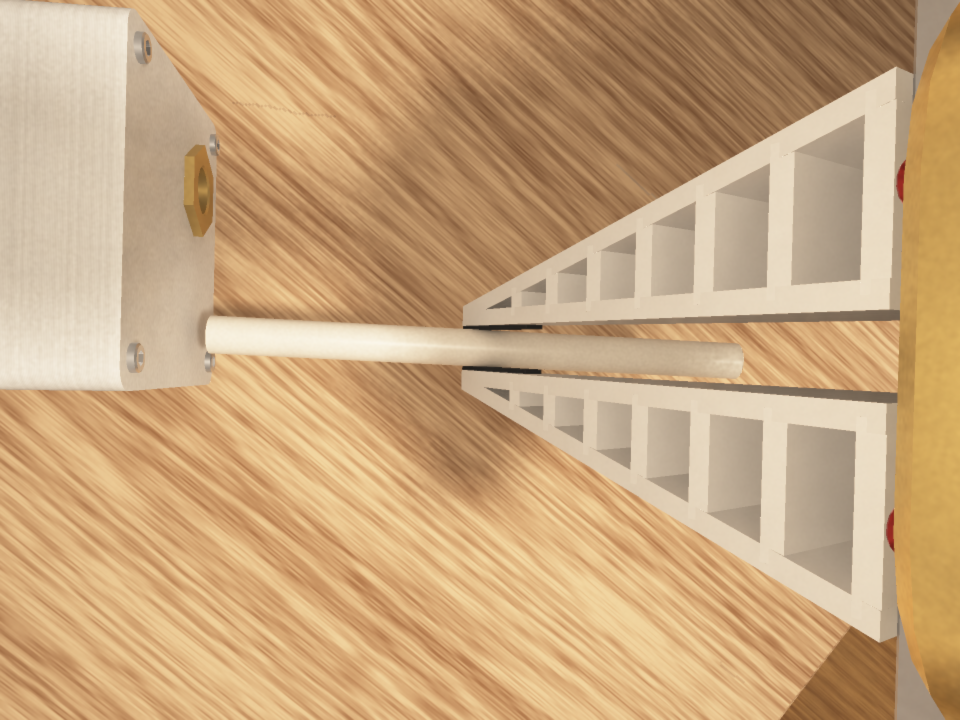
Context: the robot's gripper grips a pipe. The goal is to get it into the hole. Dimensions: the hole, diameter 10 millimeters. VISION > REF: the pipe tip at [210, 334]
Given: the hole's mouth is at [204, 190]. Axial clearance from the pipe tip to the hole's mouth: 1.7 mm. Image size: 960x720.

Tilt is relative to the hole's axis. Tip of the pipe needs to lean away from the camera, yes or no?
No

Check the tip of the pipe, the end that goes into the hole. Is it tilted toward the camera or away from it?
Away from it

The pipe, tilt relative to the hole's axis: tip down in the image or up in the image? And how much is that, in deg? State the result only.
1° up

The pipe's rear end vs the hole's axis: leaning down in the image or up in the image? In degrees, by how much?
1° down
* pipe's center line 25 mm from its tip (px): [325, 340]
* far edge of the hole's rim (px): [209, 193]
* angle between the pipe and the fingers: 61°
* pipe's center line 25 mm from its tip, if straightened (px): [325, 336]
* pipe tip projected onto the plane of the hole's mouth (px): [202, 334]
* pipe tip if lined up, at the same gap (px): [212, 191]
